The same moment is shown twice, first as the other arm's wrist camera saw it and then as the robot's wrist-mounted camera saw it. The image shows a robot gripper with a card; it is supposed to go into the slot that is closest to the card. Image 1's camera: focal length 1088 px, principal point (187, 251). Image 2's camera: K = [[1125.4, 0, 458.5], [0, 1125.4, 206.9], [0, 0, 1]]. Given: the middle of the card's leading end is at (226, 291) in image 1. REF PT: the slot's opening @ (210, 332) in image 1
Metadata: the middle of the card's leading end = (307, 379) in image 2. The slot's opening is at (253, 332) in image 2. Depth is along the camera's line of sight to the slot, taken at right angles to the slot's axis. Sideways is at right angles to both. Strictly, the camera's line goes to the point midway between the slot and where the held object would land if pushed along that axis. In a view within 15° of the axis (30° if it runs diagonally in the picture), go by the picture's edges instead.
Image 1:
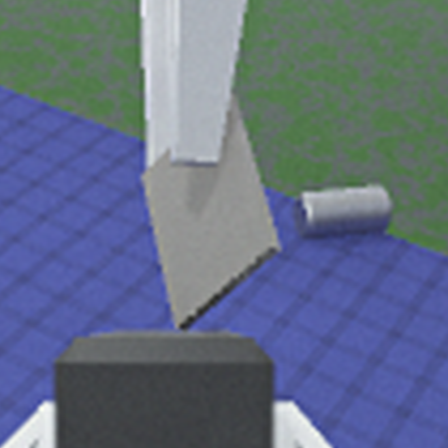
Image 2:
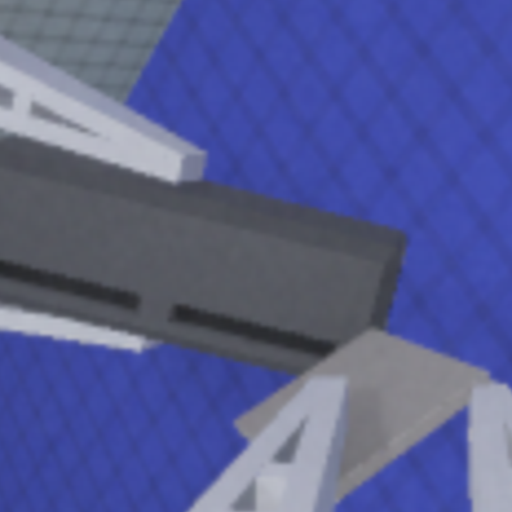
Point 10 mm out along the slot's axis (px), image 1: (210, 263)
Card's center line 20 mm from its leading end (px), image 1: (200, 190)
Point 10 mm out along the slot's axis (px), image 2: (239, 352)
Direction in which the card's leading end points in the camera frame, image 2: [-0.51, -0.08, 0.85]
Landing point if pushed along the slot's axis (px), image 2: (313, 365)
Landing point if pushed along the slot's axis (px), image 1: (226, 331)
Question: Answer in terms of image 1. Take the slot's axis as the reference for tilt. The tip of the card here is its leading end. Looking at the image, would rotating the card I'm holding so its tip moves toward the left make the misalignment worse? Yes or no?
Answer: No
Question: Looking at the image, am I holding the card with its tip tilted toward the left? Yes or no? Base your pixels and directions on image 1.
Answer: No
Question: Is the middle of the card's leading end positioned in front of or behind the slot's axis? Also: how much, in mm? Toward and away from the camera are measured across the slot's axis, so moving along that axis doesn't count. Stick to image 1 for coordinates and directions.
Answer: Behind, 10 mm
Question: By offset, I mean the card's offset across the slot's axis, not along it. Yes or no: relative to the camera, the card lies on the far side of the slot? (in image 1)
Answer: Yes
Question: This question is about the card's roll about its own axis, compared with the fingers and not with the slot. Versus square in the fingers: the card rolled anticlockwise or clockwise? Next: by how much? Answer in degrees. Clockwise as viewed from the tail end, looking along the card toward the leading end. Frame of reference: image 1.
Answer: Anticlockwise, 29 deg
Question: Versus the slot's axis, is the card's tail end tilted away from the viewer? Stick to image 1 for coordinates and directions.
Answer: Yes
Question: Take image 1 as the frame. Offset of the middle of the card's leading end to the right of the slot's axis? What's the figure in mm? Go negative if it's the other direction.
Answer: 2
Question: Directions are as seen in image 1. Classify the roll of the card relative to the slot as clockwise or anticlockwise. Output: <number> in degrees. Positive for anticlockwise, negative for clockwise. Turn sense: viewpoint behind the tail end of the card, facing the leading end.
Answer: 40
